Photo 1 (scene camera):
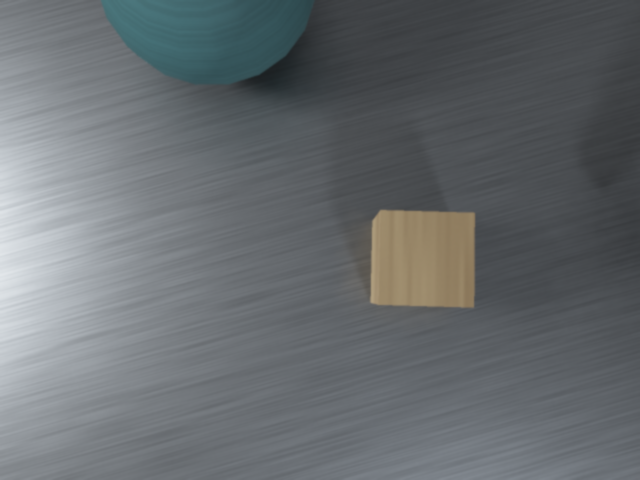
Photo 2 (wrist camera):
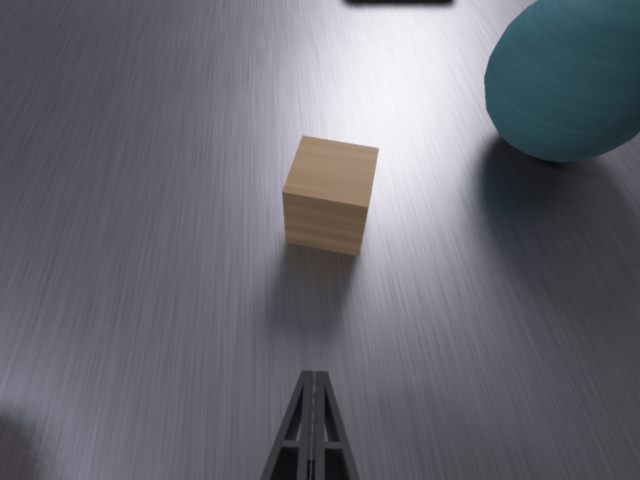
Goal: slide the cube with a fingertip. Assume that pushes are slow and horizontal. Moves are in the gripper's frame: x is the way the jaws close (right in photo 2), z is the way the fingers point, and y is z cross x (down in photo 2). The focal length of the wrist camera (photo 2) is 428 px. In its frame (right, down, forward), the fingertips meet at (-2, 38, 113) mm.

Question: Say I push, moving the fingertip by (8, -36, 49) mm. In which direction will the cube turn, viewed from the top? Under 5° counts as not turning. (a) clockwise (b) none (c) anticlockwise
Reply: c
